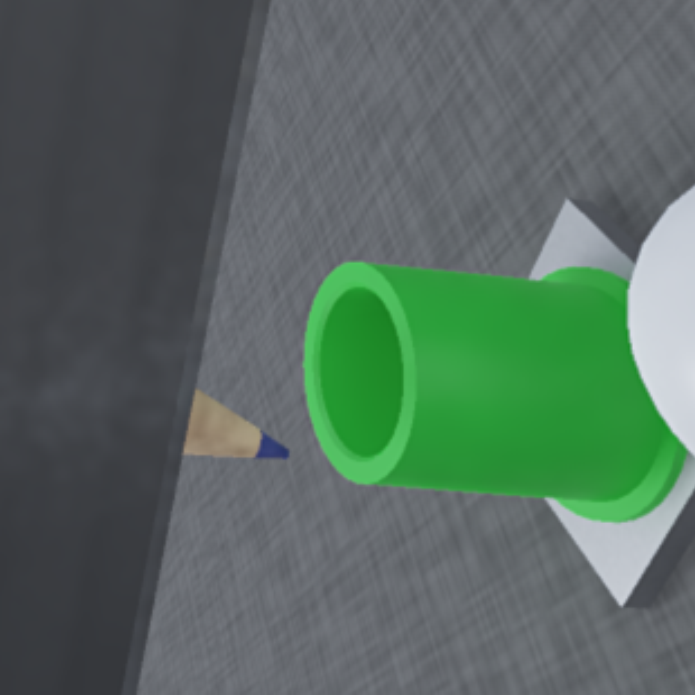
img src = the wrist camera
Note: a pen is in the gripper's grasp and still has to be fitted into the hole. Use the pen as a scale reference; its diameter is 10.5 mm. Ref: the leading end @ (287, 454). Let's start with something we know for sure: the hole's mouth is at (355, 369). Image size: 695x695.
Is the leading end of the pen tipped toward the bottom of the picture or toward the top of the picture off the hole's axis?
Down
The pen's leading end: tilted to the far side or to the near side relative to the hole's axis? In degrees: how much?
Near side, 8 deg
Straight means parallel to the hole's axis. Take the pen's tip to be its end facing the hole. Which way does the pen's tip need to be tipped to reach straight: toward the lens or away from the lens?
Away from the lens, by 8°.
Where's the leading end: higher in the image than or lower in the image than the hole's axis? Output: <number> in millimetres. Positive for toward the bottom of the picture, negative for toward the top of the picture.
9.5
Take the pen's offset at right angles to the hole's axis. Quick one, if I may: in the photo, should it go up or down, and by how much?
Up, 9.5 mm
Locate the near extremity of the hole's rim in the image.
(400, 370)
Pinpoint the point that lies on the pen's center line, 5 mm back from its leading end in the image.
(242, 439)
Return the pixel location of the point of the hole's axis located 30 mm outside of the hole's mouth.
(95, 346)
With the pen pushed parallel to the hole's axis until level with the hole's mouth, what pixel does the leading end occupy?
(356, 459)
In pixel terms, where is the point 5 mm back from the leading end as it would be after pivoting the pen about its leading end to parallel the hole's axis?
(244, 450)
